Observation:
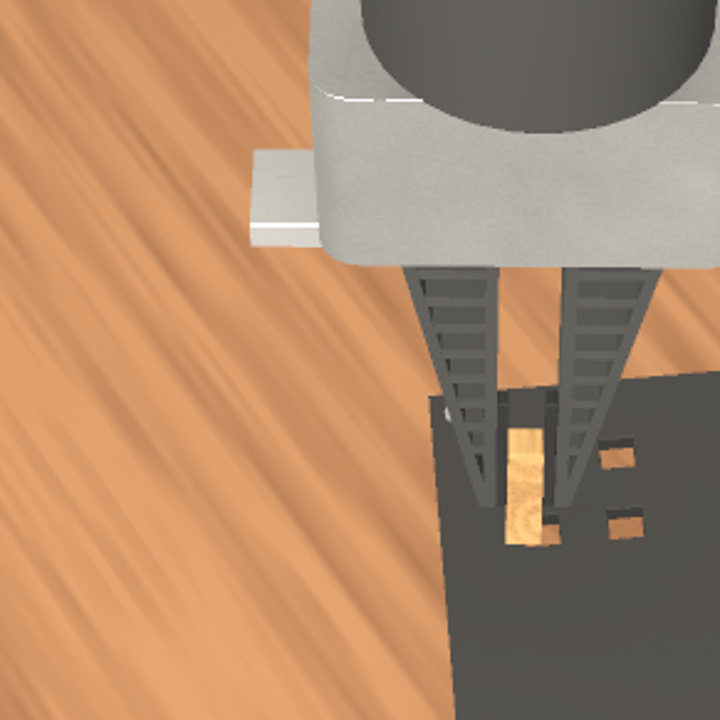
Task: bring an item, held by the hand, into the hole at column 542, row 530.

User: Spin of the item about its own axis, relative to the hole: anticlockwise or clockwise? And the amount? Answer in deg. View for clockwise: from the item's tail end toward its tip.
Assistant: Clockwise, 4 degrees
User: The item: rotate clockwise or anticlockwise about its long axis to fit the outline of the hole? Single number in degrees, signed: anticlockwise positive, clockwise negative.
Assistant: 4
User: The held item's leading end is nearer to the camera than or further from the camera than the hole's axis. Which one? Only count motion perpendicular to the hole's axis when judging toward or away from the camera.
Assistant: Nearer
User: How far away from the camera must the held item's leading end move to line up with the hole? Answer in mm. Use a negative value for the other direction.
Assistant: 5.9
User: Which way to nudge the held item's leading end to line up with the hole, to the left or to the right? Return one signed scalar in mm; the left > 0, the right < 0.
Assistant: -4.1
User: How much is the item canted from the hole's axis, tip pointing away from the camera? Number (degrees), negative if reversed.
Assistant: -5
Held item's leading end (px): (523, 531)
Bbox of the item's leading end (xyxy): [505, 518, 540, 545]
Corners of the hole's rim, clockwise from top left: (523, 516), (558, 513), (561, 543), (526, 546)
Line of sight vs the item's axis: 37 degrees
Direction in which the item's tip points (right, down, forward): [-0.04, 0.56, 0.83]
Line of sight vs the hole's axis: 32 degrees
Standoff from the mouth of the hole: 9.2 mm
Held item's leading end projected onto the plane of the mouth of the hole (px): (524, 554)
